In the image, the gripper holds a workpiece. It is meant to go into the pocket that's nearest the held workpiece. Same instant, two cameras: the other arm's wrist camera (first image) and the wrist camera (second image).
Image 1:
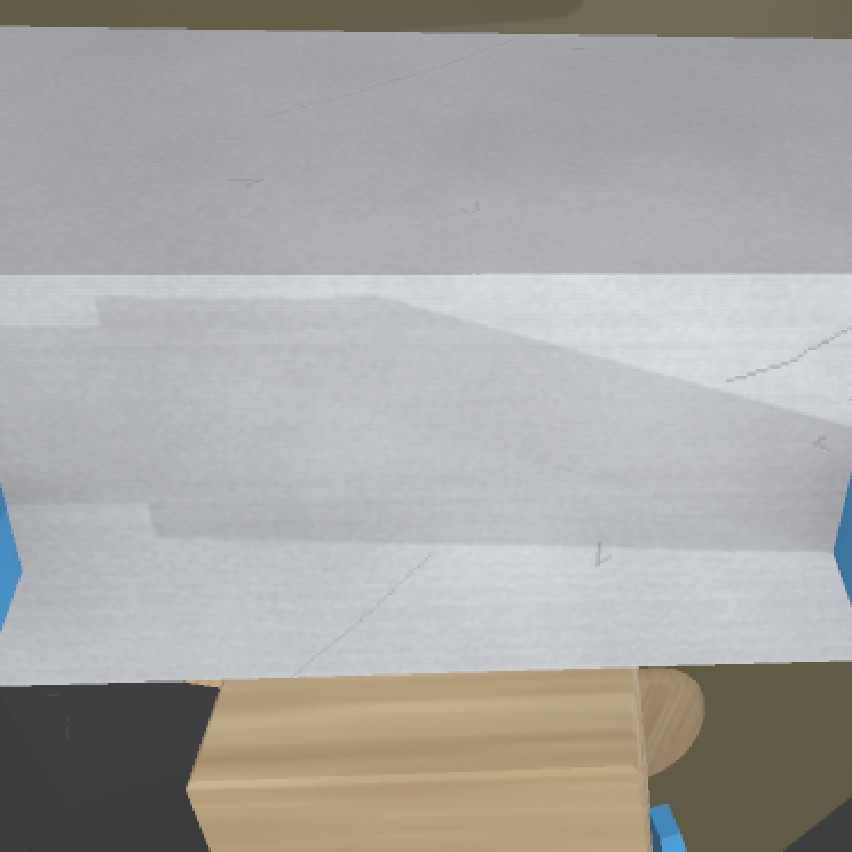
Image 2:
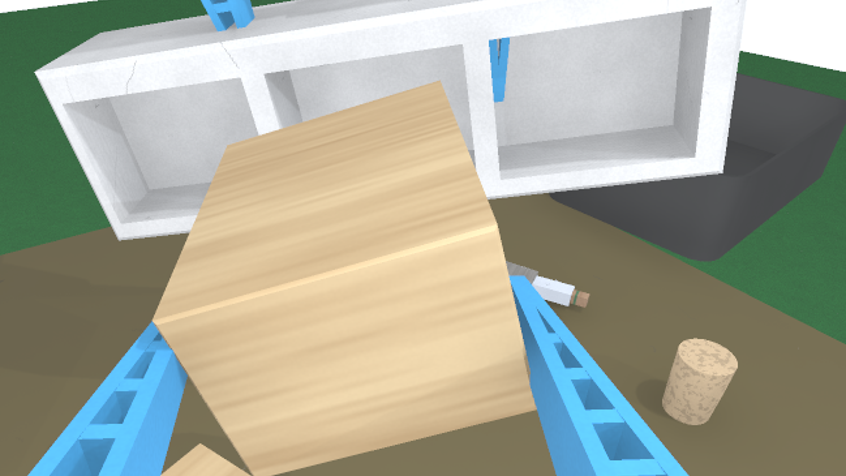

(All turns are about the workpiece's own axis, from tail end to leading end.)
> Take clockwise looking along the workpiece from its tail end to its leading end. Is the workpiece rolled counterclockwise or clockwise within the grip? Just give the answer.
counterclockwise

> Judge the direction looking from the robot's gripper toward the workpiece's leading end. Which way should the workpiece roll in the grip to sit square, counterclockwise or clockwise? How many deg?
17 degrees clockwise

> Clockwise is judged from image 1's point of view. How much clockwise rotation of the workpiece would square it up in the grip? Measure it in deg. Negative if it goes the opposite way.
-17

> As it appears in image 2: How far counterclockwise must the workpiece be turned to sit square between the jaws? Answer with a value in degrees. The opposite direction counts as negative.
-17
